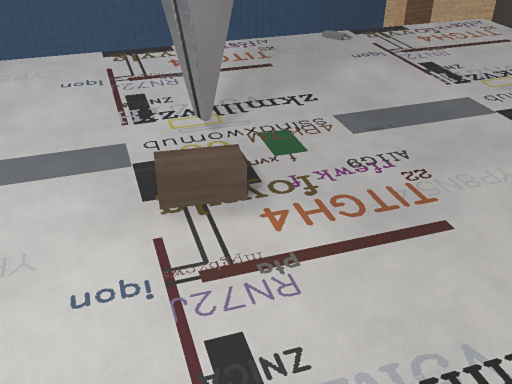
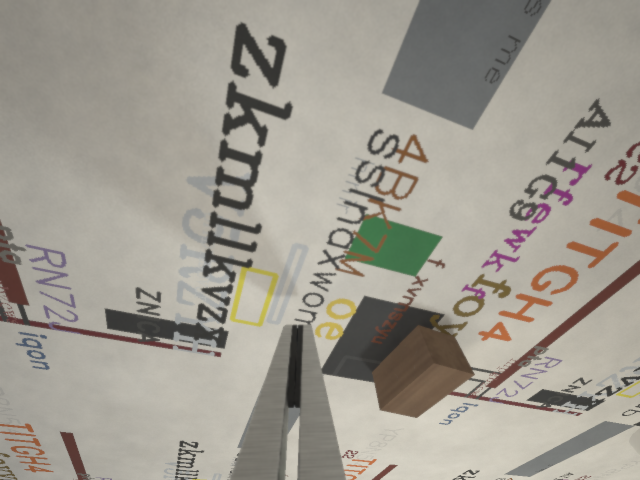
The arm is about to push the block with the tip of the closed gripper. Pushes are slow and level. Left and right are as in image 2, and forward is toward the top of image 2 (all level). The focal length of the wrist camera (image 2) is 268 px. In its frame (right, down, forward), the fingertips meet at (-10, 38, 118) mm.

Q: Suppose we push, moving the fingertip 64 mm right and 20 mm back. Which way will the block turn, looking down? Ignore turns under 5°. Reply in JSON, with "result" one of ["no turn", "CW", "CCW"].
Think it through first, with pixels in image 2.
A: The push goes from (298, 327) to (431, 351).
In image 2, it goes mostly right.
The center of mass is at (417, 373).
The push's line passes above the center of mass.
Pushing right, above the center of mass, turns it clockwise.
Answer: {"result": "CW"}

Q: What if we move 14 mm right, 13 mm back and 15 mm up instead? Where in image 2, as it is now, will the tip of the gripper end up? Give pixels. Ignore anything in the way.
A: (331, 375)
